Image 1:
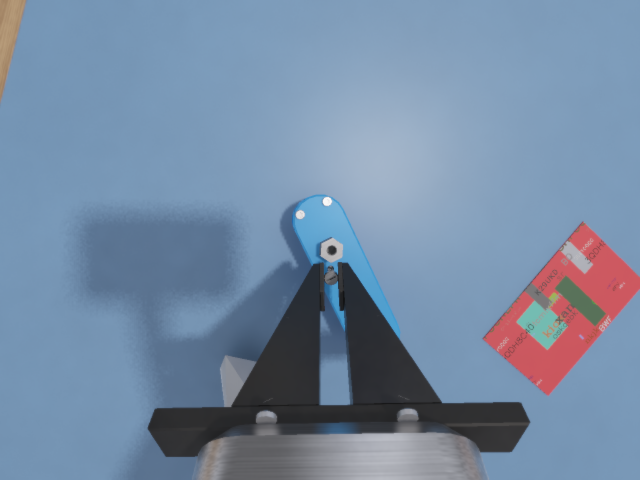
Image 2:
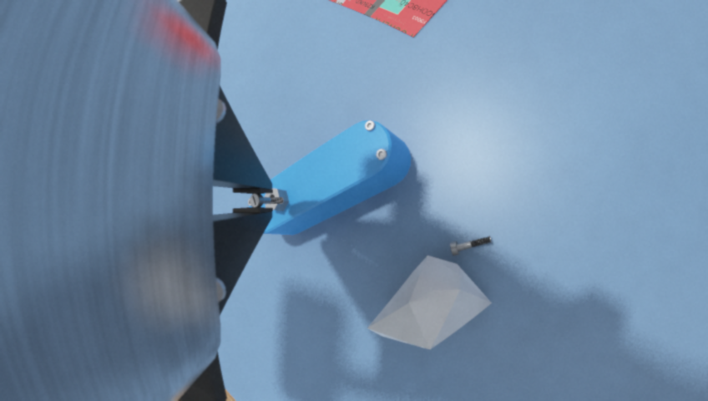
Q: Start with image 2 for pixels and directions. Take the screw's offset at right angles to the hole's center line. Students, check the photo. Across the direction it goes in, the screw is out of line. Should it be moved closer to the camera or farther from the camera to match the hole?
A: Farther
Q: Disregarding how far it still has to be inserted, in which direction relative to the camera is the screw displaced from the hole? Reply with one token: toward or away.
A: toward
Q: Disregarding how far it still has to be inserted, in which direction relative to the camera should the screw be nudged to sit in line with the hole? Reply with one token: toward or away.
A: away
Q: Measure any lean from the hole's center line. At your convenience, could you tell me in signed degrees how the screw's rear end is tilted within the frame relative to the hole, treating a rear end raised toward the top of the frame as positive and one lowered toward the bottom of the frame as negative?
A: -6°
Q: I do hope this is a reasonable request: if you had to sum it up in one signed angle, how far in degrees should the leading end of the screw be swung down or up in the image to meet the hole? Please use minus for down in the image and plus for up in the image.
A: -6°
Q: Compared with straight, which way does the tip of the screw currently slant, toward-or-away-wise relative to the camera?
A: Away from the camera
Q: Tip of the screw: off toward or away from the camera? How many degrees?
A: Away, 5°
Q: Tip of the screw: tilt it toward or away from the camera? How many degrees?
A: Toward, 5°
